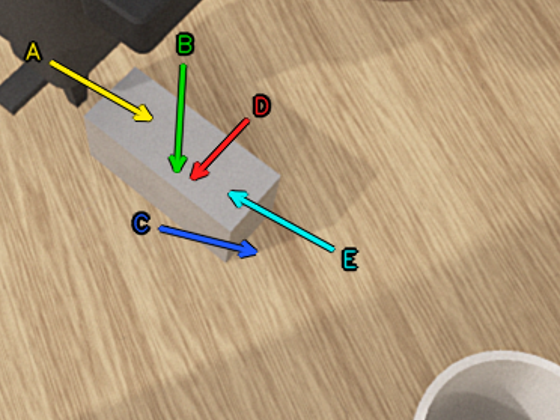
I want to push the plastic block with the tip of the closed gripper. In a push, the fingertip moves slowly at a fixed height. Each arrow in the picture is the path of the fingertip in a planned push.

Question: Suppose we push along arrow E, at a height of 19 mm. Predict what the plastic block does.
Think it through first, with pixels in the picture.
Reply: The push goes from (332, 249) to (231, 194).
In the picture, it goes mostly left.
The center of mass is at (180, 164).
The push's line passes through the center of mass.
Pushing left, through the center of mass, slides it with almost no turn.
Answer: It slides along with almost no turn.
